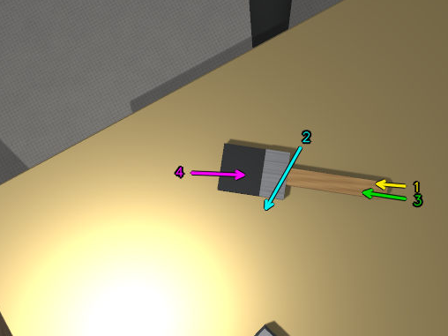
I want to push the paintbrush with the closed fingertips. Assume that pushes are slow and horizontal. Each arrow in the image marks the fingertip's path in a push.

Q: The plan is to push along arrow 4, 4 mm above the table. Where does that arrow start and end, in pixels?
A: From (192, 172) to (243, 174)

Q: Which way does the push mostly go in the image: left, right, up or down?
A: right

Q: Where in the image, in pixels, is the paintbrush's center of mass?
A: (285, 176)

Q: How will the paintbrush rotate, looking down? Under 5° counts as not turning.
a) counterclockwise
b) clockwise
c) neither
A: c
